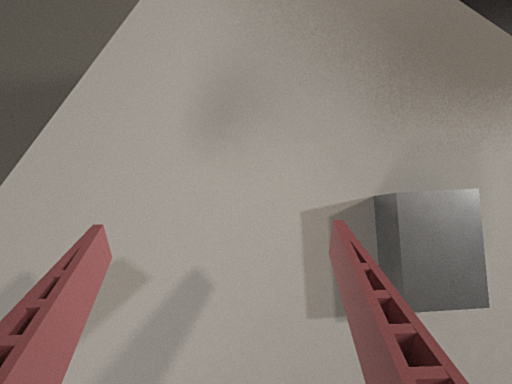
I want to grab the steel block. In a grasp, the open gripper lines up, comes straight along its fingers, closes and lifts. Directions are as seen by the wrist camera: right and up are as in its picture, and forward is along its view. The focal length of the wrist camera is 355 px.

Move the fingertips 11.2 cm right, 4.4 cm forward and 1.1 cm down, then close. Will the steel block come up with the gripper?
Yes.
